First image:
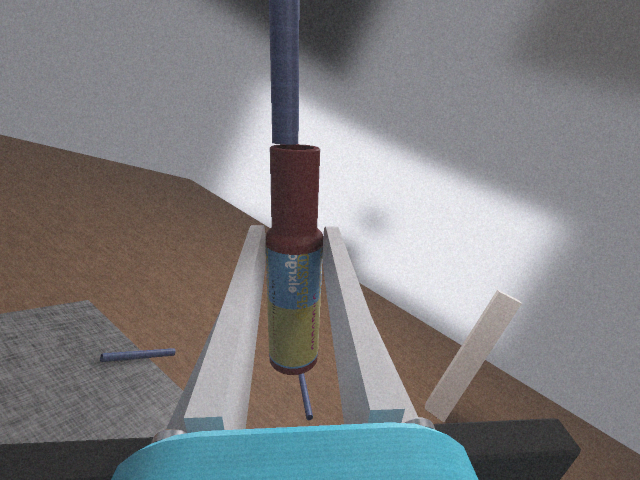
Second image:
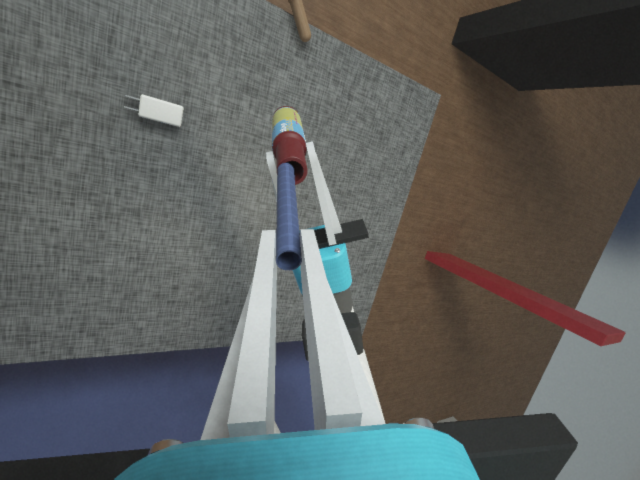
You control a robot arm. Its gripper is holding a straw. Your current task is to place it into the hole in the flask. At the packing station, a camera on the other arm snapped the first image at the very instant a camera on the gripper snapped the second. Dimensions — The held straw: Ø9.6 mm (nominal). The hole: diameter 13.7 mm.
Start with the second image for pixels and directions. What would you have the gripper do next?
Tilt the straw's tail end 3° away from the viewer, pivoting on its tip. Shift the straw 0.4 cm to the right. Then push it straight in.
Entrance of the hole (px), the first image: (295, 147)
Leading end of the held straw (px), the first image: (285, 143)
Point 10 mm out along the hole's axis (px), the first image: (295, 117)
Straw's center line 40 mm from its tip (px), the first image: (284, 12)
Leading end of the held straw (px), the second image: (285, 170)
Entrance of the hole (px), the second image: (292, 171)
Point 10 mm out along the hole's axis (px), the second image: (293, 179)
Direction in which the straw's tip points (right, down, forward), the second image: [-0.10, -0.56, 0.82]
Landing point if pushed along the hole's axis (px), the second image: (285, 170)
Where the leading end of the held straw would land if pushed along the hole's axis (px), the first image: (285, 146)
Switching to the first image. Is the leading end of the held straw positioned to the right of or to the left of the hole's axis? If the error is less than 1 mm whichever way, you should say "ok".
Left
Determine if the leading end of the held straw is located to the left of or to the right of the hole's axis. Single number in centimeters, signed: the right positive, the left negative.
-0.3
